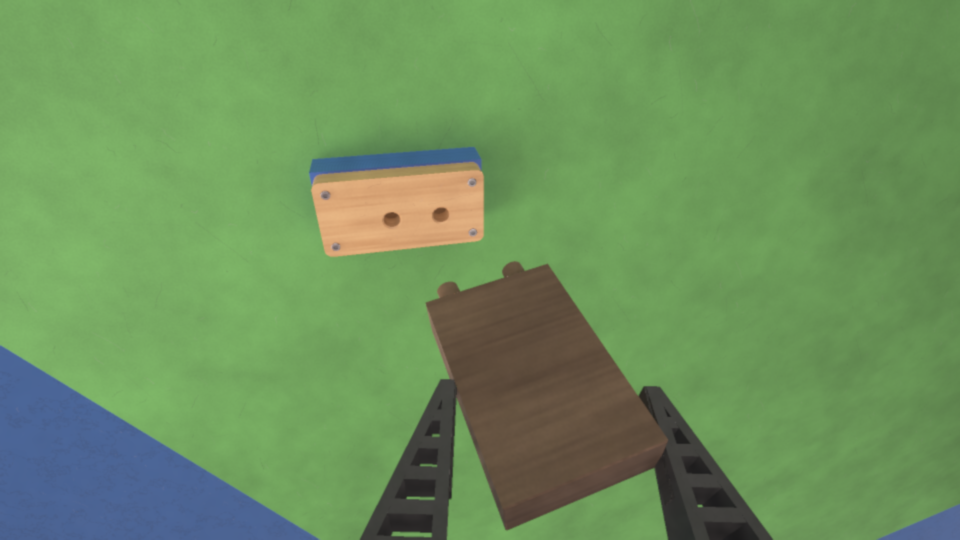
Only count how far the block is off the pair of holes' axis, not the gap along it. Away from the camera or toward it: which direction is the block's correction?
Away from the camera.

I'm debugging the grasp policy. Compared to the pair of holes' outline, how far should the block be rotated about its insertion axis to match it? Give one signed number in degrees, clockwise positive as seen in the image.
7°

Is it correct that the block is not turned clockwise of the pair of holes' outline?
Yes

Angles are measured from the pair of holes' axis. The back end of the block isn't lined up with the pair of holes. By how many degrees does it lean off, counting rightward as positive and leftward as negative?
+7°

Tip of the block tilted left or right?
Left

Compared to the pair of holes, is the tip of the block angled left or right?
Left.

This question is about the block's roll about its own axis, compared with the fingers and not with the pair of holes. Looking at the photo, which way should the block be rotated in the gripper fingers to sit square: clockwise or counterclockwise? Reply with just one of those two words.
clockwise

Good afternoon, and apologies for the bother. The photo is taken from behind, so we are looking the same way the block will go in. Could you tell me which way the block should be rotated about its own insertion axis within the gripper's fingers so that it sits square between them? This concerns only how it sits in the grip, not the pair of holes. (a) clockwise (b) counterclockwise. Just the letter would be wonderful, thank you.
a

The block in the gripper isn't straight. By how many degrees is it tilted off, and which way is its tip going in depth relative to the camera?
11°, tip toward the camera

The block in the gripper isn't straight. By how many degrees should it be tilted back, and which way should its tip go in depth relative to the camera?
11°, tip away from the camera

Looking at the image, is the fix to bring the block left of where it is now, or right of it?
The fix is to bring it left.

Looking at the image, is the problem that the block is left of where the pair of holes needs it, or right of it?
It's right of it.
